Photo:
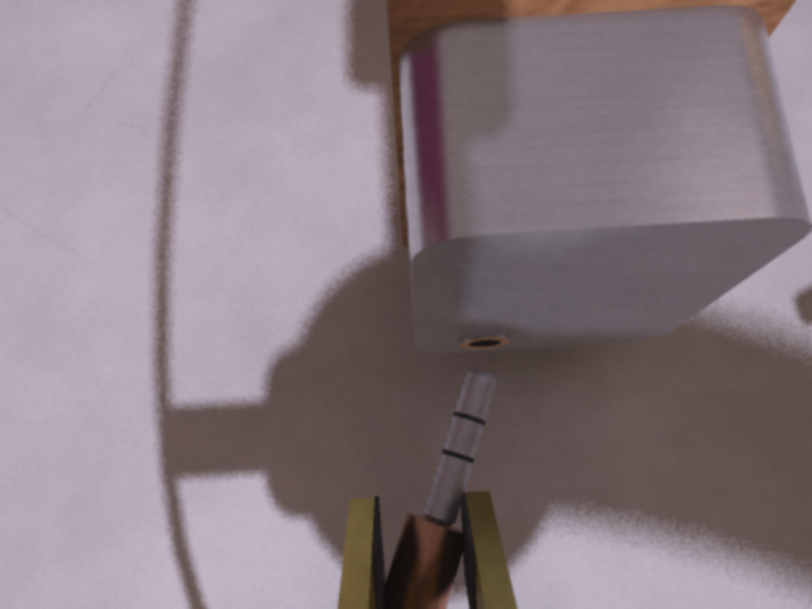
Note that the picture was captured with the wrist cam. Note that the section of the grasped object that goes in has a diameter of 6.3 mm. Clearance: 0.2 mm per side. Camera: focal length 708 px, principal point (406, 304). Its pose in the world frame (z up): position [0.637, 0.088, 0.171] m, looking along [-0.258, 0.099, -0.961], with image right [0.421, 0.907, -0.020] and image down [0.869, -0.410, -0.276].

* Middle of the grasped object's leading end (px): (483, 372)
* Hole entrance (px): (484, 343)
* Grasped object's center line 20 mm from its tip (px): (453, 471)
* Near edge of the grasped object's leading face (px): (482, 371)
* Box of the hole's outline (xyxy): [468, 339, 501, 346]
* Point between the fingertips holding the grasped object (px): (422, 533)
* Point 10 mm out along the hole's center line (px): (489, 391)
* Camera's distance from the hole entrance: 14.7 cm
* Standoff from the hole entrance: 0.68 cm
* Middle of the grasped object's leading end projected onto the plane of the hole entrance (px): (480, 339)
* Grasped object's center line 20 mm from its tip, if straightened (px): (492, 476)

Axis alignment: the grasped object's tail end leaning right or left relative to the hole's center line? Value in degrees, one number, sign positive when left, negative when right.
22

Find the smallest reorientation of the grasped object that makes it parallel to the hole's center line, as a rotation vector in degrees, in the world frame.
[-1, -3, 21]

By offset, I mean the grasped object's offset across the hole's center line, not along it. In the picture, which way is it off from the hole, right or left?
left

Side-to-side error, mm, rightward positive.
-0.9 mm

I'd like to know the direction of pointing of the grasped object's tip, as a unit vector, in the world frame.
[-0.73, 0.68, 0.05]

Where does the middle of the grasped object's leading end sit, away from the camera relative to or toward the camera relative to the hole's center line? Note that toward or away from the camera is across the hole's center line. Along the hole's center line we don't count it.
Toward

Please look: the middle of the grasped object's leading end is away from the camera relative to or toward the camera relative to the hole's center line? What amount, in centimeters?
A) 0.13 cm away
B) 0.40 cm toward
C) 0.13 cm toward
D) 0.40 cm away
B

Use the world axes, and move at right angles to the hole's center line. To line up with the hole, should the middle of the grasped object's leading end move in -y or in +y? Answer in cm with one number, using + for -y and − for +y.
-0.12
